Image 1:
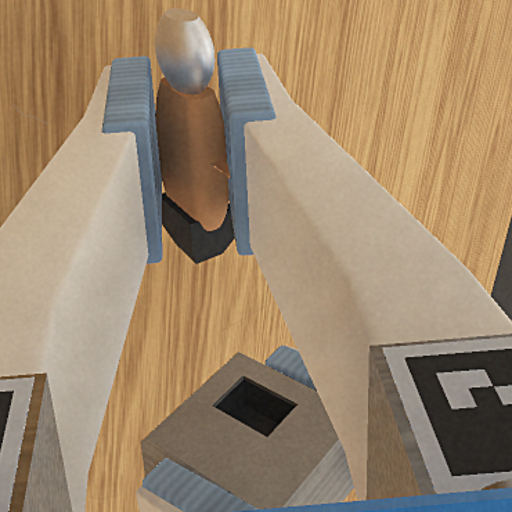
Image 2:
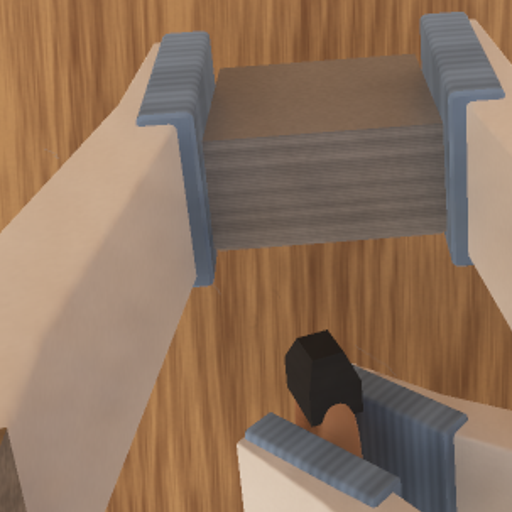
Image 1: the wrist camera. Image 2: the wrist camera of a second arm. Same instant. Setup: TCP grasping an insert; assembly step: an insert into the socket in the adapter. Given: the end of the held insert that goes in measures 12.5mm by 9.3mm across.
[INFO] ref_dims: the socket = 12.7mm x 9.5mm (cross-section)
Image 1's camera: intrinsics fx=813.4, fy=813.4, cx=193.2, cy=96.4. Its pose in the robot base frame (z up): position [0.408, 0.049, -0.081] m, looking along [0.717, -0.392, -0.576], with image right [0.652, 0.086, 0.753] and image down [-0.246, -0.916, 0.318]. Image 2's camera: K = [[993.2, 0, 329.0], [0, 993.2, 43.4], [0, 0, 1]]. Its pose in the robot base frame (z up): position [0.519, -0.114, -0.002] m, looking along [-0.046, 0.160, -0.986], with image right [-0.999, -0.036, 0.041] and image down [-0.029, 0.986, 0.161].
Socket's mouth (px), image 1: (254, 404)
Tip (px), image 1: (199, 249)
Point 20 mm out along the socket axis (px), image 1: (250, 324)
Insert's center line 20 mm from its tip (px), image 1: (192, 155)
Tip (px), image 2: (320, 344)
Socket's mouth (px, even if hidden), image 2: (298, 189)
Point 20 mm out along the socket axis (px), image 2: (308, 307)
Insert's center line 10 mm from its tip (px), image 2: (324, 395)
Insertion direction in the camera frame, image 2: [-0.07, -0.96, -0.28]
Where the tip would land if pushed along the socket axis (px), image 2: (305, 162)
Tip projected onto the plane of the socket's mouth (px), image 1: (210, 386)
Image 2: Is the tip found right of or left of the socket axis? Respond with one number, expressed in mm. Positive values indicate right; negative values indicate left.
1.4
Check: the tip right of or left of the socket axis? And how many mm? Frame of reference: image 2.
Right, 1.4 mm
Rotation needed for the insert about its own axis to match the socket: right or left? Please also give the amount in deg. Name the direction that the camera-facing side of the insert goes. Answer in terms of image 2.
Left, 20°
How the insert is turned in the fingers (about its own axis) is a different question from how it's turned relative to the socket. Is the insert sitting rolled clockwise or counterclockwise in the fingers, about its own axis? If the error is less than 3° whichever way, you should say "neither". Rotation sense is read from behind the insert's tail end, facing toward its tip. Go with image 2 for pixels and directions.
Counterclockwise
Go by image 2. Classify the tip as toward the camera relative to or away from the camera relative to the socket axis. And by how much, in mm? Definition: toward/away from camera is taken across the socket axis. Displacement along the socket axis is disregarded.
Away, 10.3 mm
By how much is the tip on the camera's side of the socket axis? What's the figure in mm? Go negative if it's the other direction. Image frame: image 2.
-10.3
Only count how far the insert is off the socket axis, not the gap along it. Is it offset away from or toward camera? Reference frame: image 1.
Away
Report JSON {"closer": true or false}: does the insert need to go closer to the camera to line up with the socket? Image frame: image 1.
{"closer": true}
